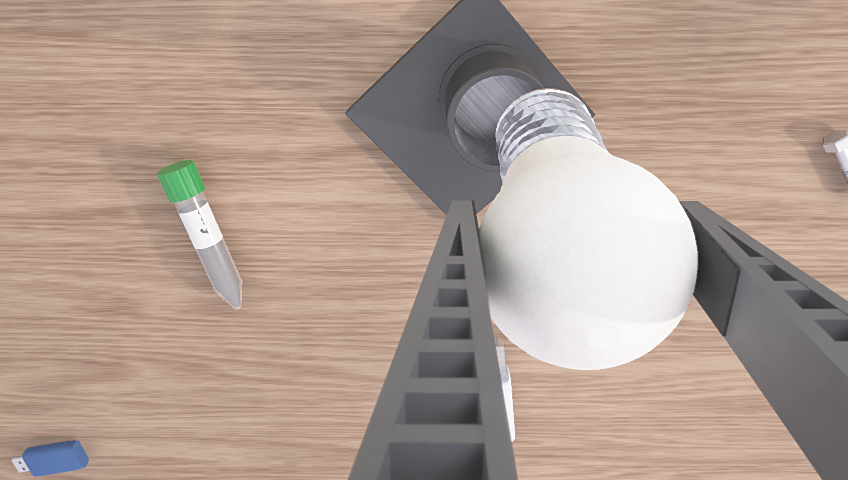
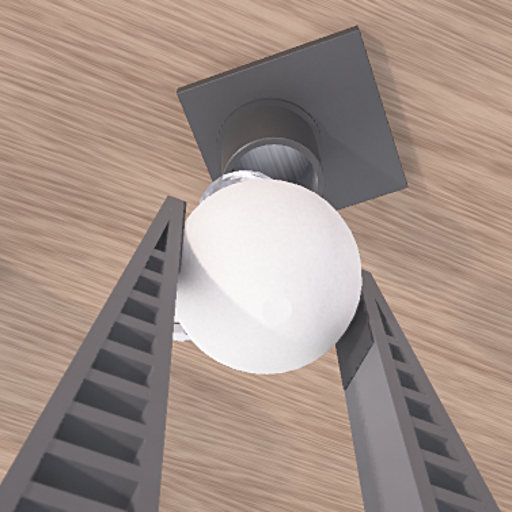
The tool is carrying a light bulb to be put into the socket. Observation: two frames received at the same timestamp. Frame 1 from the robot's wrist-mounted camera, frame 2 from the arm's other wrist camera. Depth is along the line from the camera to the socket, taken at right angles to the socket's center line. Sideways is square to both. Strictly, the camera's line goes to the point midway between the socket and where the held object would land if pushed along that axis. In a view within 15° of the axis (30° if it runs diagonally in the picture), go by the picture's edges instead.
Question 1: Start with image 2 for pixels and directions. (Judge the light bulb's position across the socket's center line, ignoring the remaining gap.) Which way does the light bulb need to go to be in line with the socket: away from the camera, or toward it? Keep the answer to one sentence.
It needs to go away from the camera.

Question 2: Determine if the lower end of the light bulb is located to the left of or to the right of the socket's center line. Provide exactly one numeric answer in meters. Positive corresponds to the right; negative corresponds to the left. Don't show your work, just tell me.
-0.0094

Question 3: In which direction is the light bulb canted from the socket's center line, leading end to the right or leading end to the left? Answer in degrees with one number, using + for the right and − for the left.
-5

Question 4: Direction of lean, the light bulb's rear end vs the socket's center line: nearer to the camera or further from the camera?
nearer

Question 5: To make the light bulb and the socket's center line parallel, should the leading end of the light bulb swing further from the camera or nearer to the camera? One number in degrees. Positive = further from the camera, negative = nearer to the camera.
-11
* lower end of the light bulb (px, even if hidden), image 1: [542, 131]
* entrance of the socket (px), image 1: [500, 121]
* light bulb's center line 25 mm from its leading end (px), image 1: [558, 182]
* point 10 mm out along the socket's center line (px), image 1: [503, 131]
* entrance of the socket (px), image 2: [273, 186]
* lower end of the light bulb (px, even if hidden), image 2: [242, 213]
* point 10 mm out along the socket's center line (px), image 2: [274, 200]
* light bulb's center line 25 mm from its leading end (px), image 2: [251, 239]
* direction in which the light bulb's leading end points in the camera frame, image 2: [-0.07, -0.23, 0.97]
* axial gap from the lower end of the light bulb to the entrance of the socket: 0.0200 m
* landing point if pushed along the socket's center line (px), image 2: [241, 183]
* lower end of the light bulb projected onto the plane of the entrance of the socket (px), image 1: [532, 111]
